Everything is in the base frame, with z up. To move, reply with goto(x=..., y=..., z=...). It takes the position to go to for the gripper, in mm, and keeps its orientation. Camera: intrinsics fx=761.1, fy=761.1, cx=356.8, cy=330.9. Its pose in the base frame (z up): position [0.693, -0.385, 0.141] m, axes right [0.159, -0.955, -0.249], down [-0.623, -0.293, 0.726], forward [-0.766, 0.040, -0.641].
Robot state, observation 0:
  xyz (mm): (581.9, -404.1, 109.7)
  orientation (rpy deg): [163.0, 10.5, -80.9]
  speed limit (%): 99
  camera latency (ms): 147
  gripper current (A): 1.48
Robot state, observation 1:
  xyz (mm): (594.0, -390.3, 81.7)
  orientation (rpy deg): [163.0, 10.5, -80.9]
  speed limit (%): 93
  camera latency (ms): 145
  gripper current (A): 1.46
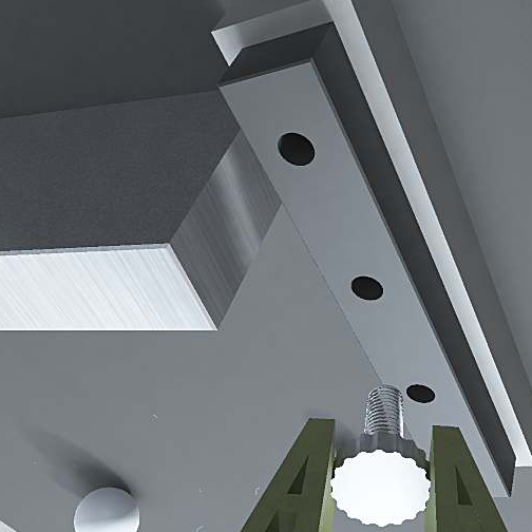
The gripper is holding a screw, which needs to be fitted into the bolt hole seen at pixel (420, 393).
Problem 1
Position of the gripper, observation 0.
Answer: (581.9, -404.1, 109.7)
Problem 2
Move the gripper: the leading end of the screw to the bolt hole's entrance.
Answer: goto(x=550.7, y=-399.2, z=46.2)
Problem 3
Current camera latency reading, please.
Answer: 145 ms
